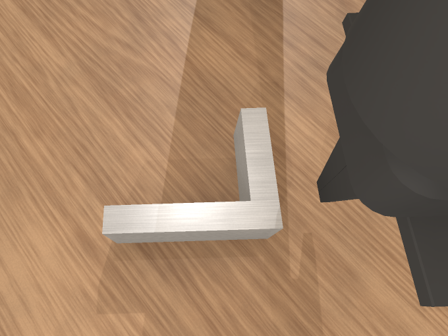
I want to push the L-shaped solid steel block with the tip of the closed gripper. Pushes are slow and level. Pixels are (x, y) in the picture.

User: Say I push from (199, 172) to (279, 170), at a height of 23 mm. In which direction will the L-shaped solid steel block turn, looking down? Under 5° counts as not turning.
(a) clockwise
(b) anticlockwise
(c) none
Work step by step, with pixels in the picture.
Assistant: In the picture, it goes mostly right.
The center of mass is at (216, 199).
The push's line passes above the center of mass.
Pushing right, above the center of mass, turns it clockwise.
Answer: a
